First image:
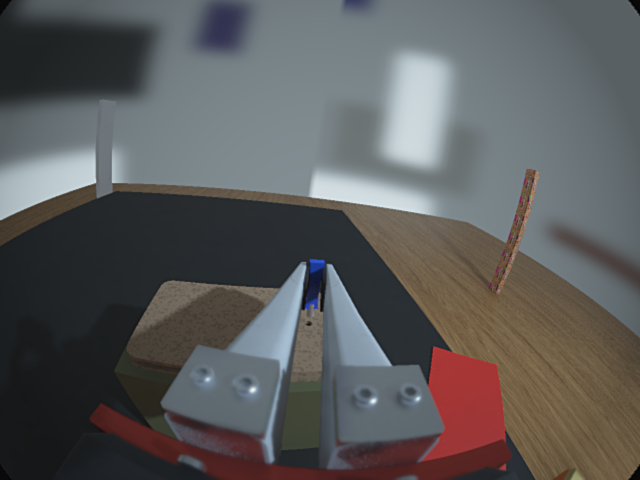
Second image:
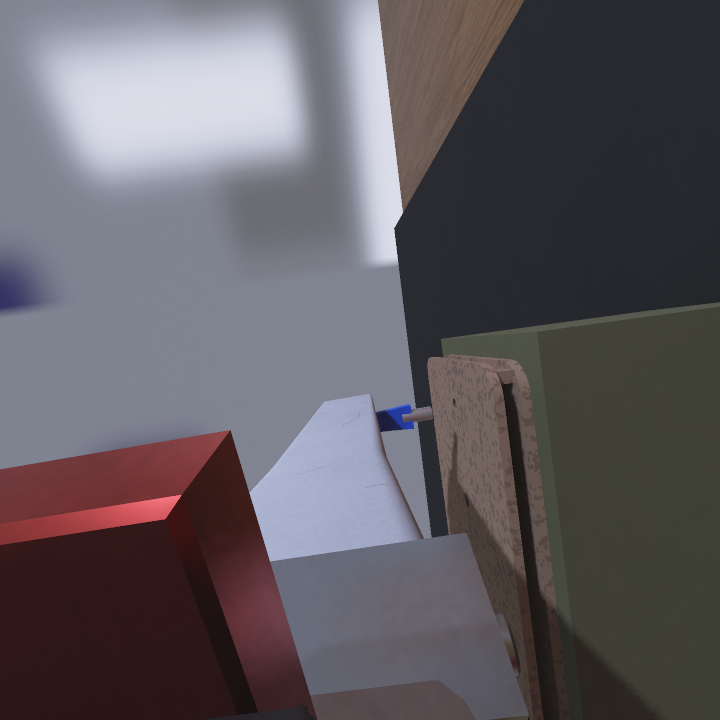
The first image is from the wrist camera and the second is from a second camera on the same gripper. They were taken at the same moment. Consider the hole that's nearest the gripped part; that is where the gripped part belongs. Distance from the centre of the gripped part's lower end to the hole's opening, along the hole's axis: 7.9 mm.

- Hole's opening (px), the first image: (308, 323)
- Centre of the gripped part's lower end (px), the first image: (309, 315)
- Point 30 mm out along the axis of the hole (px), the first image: (315, 280)
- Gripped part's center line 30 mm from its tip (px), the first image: (316, 269)
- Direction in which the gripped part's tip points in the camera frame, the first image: [-0.13, 0.92, 0.36]
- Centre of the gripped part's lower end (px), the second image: (431, 412)
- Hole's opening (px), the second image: (454, 405)
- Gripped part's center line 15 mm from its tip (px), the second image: (382, 421)
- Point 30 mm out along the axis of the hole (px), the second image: (358, 419)
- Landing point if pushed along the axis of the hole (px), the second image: (456, 409)
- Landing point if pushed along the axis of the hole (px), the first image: (308, 325)
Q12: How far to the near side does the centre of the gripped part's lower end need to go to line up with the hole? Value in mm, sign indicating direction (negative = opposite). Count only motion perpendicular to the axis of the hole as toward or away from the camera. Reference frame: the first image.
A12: -2.2
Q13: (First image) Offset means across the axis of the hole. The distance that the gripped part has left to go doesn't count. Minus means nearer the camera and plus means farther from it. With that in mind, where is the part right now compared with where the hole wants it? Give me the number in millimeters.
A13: -2.2 mm
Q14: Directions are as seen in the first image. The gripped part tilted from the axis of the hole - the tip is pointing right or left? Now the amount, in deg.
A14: Right, 1°
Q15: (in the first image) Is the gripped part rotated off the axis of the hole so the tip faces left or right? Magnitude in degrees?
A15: Right, 1°
